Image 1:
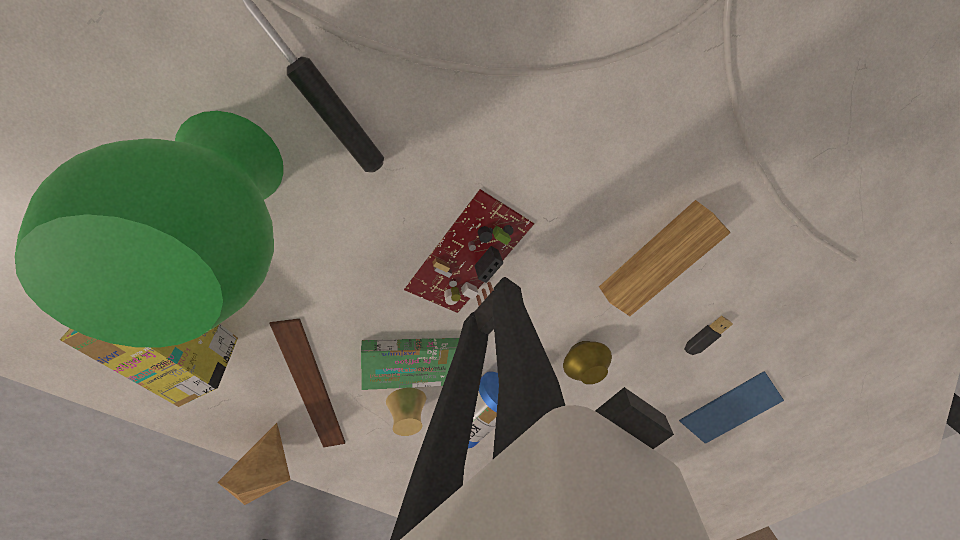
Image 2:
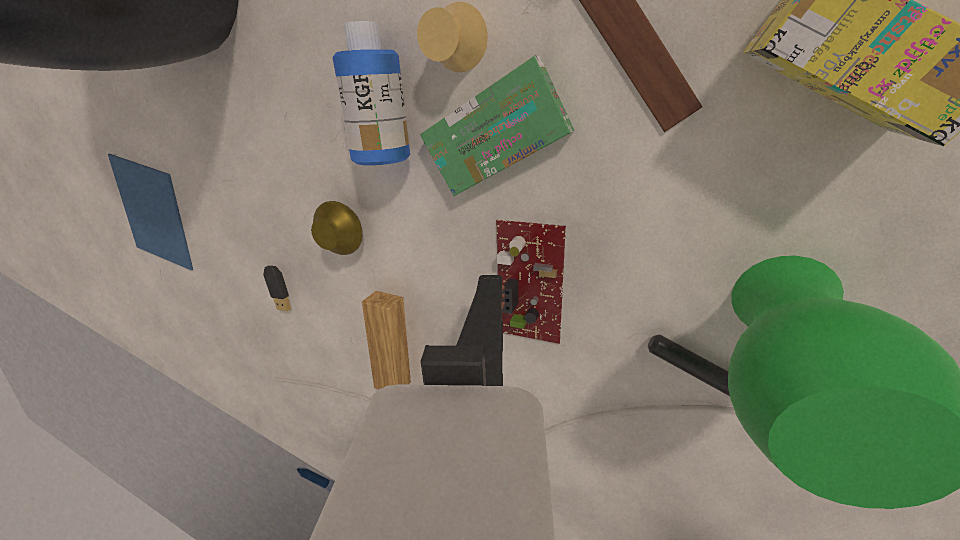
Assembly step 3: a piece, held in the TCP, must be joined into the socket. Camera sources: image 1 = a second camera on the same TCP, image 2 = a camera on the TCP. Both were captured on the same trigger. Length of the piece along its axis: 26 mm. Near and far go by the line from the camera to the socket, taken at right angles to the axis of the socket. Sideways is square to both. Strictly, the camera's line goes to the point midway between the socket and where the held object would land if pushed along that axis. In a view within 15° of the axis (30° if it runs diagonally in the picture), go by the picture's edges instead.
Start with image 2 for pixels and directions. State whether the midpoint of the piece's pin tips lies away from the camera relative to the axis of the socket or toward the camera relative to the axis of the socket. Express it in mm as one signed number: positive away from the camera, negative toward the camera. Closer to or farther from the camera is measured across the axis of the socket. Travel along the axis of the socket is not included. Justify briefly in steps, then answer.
Image 2: tip at (503, 295), socket at (506, 301)
Image 1: tip at (483, 289), socket at (490, 270)
Let g be the gap along the axis, d the offset away from image 2's camera, and s the offset to the right in image 2
s ≈ -3.4 mm
In image 2 it looks -1.7 mm out along the axis: 0.58 g + 0.82 d + 0.01 s = -1.7
In image 1 it looks -7.2 mm across the axis (right is positive): 0.99 d - 0.1 s = -7.2
Solving: g = 7.9 mm, d = -7.6 mm
Answer: -7.6
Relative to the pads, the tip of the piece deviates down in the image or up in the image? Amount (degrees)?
Can't tell exactly from this view: somewhere between 45 degrees up and 20 degrees down. I'd look again from closer, or from another side.
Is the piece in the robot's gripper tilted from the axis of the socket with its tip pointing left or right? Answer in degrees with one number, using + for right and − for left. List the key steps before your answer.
Tip at (503, 295)
10 mm back along its center line: (497, 304)
If it were straight, that would be at (497, 303)
The difference has a component of 0.2 px right
At about 1.91 px/mm, that's 0.2 / 1.91 = 0.1 mm
Its back end leans asin(0.1 / 10) = 1° that way, so its tip points left
Answer: -1
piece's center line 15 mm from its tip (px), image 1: (488, 307)
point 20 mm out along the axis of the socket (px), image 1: (498, 293)
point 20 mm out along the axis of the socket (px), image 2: (494, 319)
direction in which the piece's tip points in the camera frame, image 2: [0.38, -0.42, 0.82]
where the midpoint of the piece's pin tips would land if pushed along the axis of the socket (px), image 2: (508, 288)
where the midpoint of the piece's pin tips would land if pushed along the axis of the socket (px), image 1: (480, 280)
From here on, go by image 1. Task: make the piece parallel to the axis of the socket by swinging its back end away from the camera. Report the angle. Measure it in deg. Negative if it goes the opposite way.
+1
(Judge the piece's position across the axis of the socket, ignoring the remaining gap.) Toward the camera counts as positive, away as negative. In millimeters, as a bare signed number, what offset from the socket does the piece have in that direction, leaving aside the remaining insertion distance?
-4.3
